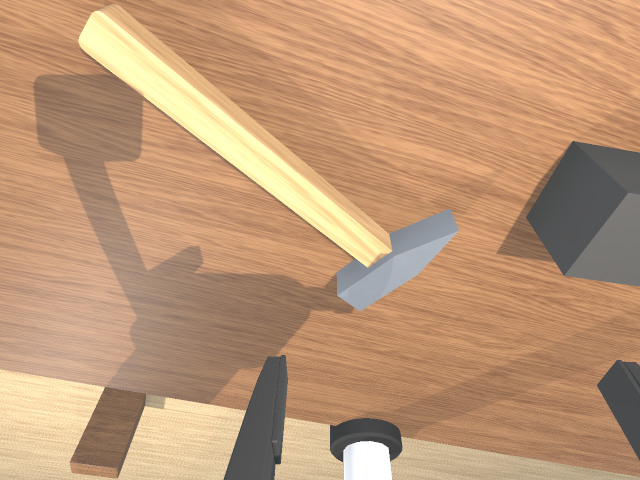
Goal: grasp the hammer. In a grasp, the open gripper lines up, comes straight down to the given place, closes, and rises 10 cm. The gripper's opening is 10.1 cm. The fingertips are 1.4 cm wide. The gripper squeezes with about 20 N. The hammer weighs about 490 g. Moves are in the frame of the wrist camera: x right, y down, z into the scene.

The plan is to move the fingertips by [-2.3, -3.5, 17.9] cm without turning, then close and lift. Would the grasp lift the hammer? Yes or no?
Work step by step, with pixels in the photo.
Open fingertips: [276, 247] and [408, 249]
Their height above the table: 0.5 cm
Way in: a finger hits the hammer at [414, 261].
Answer: No

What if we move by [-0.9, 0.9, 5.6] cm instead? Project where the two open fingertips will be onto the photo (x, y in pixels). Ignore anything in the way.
[277, 347] and [498, 350]

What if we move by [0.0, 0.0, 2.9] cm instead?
[292, 343] and [551, 347]

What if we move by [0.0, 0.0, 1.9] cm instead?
[291, 351] and [568, 355]

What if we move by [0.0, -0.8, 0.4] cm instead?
[287, 339] and [597, 344]

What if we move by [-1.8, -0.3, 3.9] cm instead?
[251, 329] and [495, 332]

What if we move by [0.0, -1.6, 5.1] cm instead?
[296, 296] and [523, 299]

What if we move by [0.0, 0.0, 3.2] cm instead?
[293, 342] and [548, 345]
